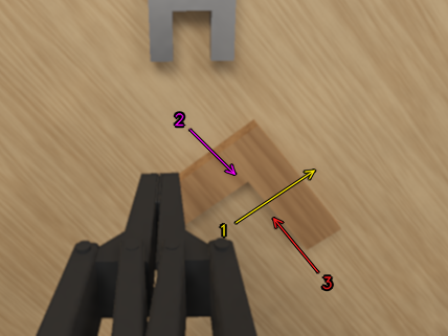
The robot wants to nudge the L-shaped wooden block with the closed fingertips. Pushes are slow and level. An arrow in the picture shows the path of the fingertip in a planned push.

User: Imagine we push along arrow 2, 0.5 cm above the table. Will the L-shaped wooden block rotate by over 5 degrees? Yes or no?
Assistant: No
